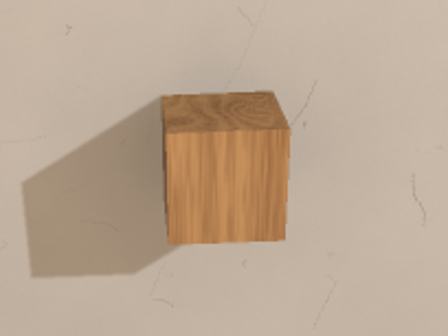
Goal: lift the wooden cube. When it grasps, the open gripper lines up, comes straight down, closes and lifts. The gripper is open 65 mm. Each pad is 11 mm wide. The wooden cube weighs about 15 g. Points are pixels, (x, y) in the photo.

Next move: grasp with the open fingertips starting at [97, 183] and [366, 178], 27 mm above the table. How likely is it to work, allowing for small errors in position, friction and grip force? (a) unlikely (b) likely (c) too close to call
c
